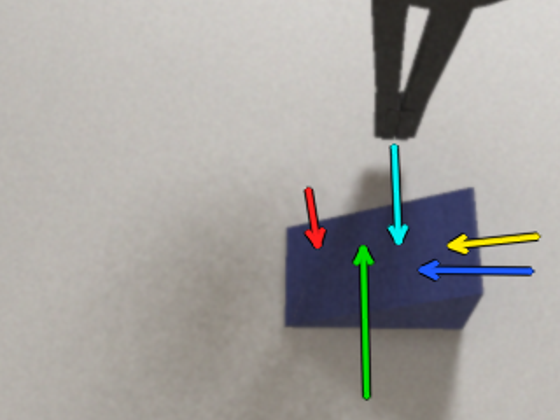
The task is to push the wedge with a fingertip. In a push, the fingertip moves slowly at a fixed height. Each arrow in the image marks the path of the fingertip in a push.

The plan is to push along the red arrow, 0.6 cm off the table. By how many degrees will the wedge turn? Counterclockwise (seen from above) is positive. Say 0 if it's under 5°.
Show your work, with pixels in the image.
The push goes from (308, 190) to (317, 245).
In the image, it goes mostly down.
The center of mass is at (401, 265). Projected to the push's height, it's at (399, 273).
The push's line passes left of the center of mass.
Pushing down, left of the center of mass, turns it counterclockwise.
Answer: 17
